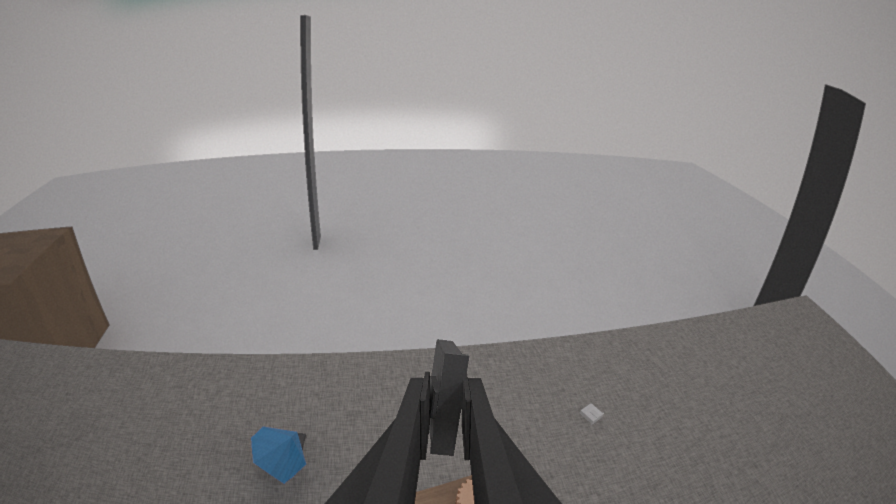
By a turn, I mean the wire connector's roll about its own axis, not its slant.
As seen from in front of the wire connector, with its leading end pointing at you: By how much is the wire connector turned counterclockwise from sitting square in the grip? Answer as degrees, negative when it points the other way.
8
